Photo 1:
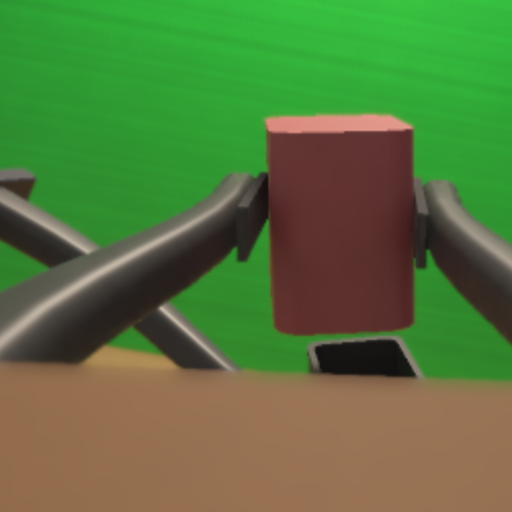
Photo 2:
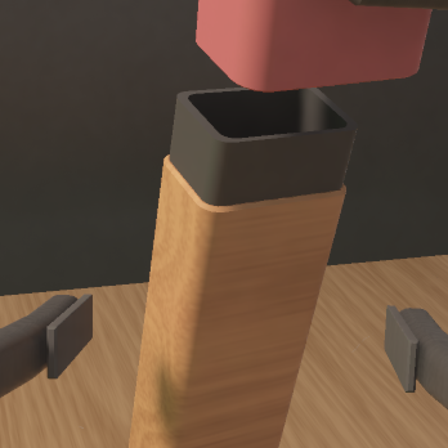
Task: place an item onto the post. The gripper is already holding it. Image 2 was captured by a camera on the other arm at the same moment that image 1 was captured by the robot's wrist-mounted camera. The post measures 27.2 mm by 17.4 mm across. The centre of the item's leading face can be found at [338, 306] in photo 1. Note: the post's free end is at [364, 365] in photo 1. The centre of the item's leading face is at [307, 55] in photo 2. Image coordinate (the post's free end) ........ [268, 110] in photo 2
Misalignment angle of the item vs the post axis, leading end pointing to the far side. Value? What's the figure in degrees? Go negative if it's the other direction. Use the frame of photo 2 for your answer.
+1

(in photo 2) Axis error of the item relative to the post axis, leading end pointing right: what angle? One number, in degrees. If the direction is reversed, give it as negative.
+4

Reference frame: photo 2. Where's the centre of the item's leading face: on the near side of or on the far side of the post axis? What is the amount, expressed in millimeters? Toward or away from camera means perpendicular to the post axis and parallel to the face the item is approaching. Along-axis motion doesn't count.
Near side, 2.5 mm

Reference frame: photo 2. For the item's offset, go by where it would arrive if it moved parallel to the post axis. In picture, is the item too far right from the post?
Yes

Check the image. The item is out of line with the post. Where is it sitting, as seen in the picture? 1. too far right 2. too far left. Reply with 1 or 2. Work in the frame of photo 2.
1

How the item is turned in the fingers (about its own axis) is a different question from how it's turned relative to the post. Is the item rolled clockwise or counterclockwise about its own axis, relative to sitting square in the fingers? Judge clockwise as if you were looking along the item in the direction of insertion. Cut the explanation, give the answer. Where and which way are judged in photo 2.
Counterclockwise

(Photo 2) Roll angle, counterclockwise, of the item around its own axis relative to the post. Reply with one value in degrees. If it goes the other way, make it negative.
-3

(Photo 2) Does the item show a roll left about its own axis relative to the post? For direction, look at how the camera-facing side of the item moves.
Yes
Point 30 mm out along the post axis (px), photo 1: [359, 194]
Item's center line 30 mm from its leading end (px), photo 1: [334, 126]
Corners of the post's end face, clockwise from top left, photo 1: [305, 342], [398, 334], [432, 392], [324, 403]
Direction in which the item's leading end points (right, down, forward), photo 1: [0.01, 0.99, 0.14]
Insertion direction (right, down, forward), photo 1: [0.03, 0.98, 0.20]
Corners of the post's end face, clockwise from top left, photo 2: [171, 92], [310, 82], [363, 129], [218, 144]
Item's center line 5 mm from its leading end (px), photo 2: [311, 24]
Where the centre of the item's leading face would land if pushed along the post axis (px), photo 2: [292, 122]
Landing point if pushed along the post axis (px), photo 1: [340, 372]

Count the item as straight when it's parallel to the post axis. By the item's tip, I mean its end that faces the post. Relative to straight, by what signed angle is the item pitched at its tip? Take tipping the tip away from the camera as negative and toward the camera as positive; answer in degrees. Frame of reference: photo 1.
+3°
